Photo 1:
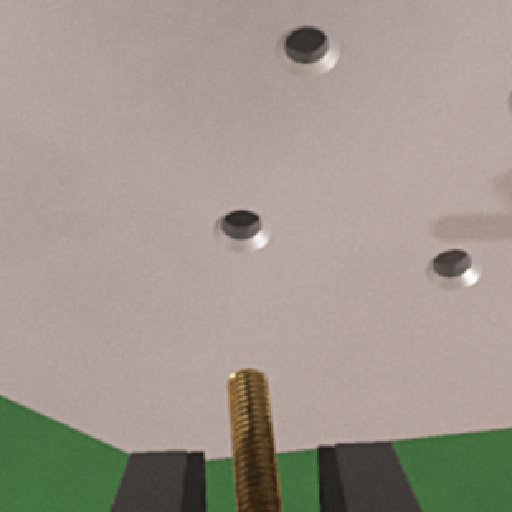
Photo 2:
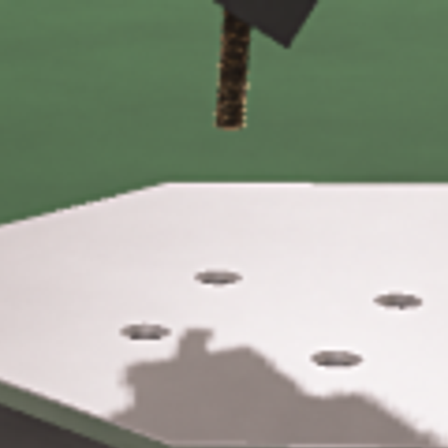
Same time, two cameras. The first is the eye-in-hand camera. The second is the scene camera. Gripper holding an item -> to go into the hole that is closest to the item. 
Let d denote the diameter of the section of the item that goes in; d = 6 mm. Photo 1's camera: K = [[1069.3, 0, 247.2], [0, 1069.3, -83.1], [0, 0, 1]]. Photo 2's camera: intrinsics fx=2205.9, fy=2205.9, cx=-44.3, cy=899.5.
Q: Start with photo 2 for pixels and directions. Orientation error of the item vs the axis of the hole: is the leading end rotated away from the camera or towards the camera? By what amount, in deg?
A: 3.2° away
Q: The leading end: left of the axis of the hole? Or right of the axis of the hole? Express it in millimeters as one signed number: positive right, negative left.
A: +0.7
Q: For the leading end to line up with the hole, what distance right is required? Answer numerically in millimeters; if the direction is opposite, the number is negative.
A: -0.7
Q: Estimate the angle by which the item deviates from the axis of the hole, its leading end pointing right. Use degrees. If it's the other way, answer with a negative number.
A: -1.5
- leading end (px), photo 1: (247, 381)
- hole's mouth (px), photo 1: (242, 231)
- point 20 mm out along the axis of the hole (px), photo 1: (244, 328)
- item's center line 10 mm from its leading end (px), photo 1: (253, 443)
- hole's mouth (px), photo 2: (218, 277)
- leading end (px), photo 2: (229, 126)
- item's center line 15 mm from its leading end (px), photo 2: (235, 47)
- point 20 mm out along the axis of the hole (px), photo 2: (222, 178)
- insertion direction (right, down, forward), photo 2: [0.01, 0.84, 0.54]
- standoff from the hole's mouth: 30.1 mm
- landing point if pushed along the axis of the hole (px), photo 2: (221, 278)
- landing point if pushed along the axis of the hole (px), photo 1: (242, 228)
